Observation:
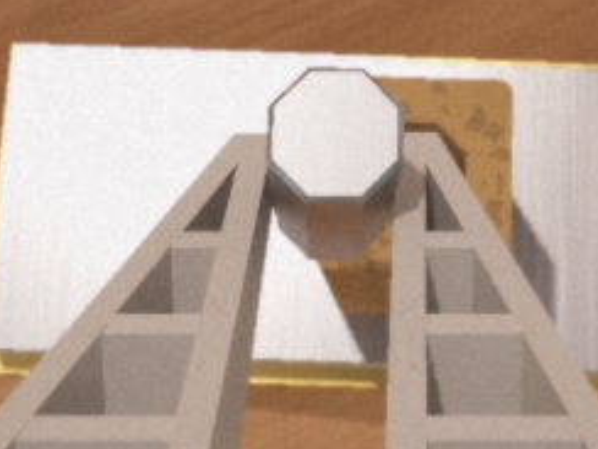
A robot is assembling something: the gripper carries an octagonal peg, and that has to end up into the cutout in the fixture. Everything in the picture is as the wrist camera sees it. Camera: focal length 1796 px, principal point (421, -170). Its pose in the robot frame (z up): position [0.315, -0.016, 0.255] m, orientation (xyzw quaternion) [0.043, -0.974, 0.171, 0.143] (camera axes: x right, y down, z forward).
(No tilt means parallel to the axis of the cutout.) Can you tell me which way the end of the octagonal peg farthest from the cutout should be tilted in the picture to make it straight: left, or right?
Left

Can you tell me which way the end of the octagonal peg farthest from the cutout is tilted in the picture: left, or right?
Right

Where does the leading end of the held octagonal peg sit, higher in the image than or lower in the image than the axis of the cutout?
Lower

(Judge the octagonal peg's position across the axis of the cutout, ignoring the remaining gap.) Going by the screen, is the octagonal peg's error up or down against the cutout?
The error is down on the screen.

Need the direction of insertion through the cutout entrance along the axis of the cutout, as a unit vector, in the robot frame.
[-0.29, 0.00, -0.96]

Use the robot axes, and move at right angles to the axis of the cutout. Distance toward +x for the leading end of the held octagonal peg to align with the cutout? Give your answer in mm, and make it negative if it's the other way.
-6.9

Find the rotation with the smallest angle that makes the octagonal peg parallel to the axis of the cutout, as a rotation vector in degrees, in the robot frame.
[0, 3, 0]
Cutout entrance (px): (415, 172)
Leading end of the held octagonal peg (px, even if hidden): (332, 206)
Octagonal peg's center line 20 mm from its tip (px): (333, 170)
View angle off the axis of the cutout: 9°
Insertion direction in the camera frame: [0.00, 0.34, 0.94]
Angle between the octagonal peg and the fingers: 37°
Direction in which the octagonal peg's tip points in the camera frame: [-0.05, 0.34, 0.94]

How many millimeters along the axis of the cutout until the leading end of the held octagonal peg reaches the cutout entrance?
Can't tell exactly from nearly end-on: roughly 16 to 37 mm. A look from the side would settle it.
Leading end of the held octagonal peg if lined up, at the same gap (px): (414, 127)
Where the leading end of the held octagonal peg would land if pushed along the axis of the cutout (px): (343, 242)
